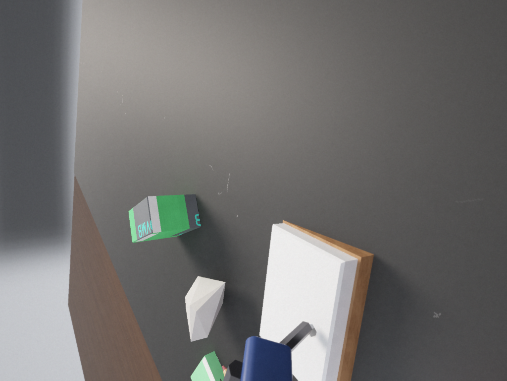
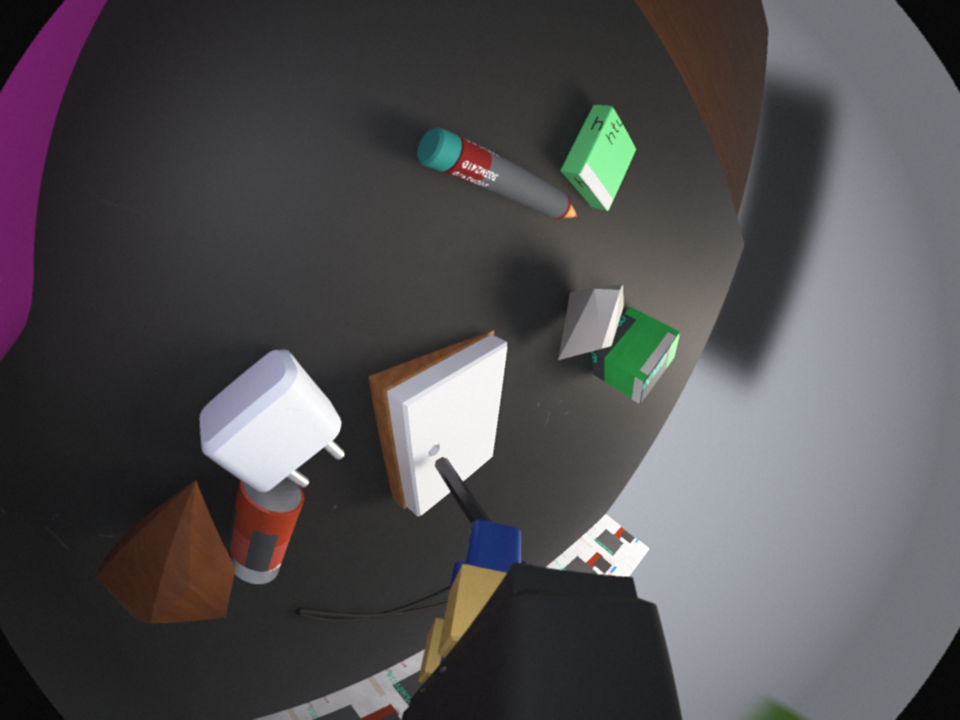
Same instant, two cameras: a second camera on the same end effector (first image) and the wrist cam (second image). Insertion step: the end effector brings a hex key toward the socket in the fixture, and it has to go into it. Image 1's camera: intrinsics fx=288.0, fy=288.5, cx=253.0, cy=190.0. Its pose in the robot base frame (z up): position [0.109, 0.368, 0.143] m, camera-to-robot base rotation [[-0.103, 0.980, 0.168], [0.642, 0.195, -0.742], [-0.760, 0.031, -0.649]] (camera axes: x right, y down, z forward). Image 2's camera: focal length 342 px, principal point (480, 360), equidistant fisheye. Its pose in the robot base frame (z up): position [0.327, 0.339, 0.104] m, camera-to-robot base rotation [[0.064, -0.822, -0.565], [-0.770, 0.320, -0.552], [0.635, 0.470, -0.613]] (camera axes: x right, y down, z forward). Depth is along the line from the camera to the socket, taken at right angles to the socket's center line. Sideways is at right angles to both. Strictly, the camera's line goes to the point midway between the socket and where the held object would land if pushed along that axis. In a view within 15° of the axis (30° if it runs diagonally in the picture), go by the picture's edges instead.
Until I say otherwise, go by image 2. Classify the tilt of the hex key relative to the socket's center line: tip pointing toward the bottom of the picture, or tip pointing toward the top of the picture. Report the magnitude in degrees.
15° up
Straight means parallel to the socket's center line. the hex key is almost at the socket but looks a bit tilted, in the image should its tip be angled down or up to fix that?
its tip should be angled down.
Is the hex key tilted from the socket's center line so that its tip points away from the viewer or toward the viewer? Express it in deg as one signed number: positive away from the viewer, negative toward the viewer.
13
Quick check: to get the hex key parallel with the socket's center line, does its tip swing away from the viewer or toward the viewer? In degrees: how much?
13° toward
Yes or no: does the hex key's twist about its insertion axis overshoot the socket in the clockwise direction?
Yes
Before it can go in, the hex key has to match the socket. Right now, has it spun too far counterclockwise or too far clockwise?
clockwise
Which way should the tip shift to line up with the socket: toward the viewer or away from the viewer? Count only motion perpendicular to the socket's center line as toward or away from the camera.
toward
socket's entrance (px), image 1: (311, 331)
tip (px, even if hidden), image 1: (306, 326)
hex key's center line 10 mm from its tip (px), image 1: (296, 336)
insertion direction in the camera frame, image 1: [0.85, 0.00, 0.52]
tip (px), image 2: (440, 461)
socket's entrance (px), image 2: (434, 450)
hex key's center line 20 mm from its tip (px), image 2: (461, 493)
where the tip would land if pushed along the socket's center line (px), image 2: (434, 456)
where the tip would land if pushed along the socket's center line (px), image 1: (312, 325)
